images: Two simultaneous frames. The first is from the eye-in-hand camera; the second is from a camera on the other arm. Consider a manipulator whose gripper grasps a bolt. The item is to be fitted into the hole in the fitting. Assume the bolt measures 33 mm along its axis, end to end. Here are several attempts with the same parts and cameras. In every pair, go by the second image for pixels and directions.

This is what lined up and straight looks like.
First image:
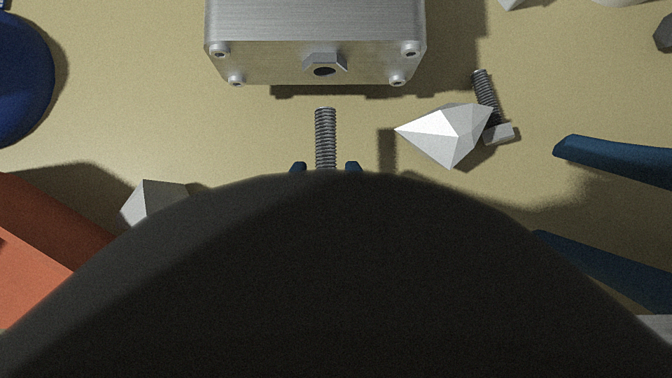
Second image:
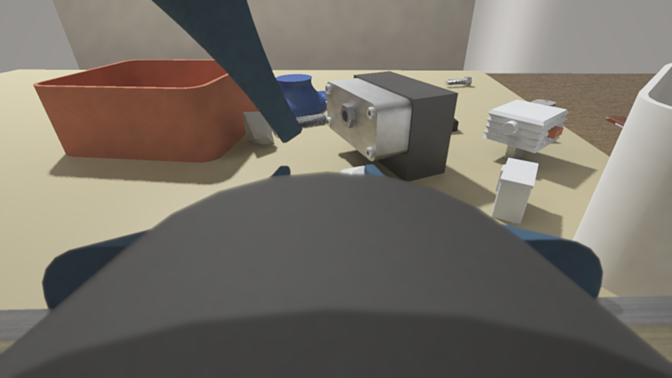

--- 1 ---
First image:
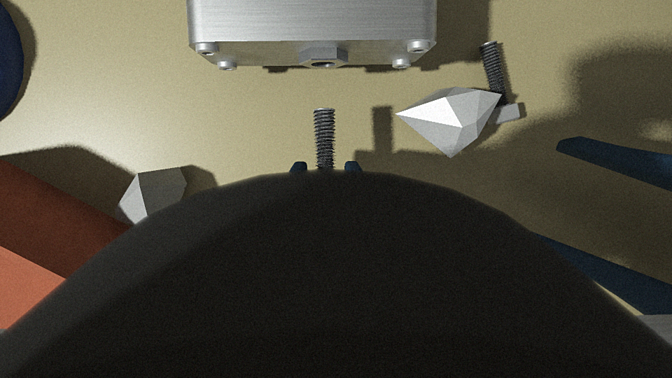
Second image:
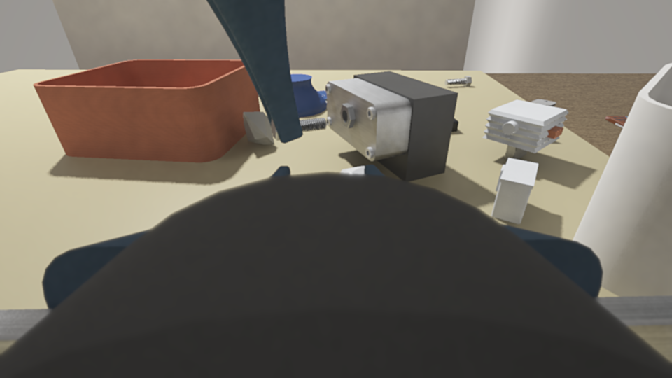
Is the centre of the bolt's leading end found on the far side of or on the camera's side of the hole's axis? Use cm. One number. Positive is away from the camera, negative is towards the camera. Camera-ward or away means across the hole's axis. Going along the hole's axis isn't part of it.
0.1
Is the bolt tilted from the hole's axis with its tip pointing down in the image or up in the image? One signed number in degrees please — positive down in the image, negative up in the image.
2
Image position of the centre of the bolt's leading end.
[324, 123]
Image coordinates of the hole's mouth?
[344, 116]

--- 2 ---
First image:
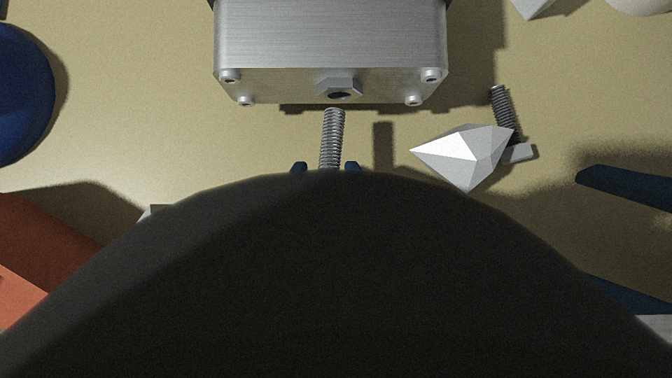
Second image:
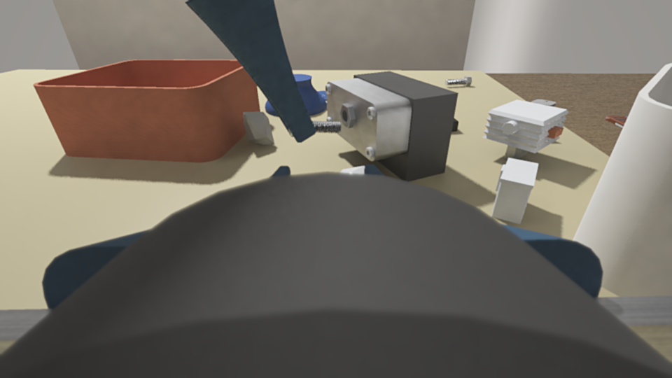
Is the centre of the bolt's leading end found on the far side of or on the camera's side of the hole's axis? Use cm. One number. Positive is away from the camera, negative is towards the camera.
0.4
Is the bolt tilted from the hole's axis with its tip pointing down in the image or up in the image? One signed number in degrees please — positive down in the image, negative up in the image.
11
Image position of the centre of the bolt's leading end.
[339, 127]
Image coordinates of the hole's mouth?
[344, 116]

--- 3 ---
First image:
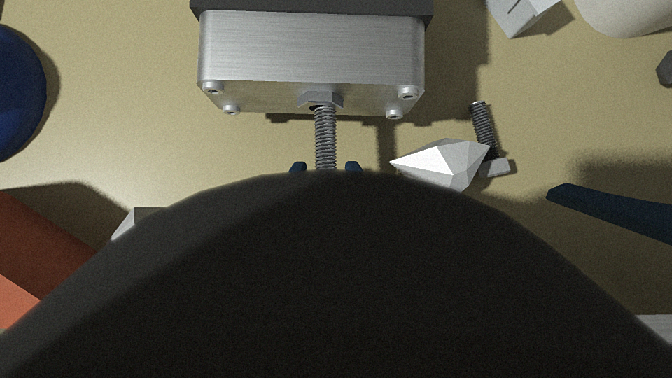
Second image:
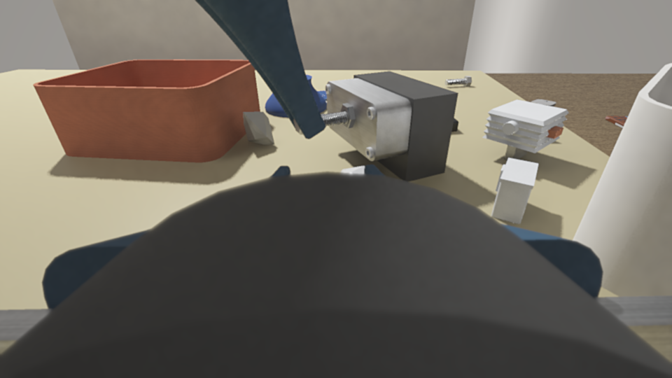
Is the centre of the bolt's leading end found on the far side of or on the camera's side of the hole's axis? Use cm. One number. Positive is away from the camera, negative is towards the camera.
-0.2
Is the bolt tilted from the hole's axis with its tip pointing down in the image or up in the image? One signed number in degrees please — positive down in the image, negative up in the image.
2
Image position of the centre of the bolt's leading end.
[345, 117]
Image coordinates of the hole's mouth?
[344, 116]
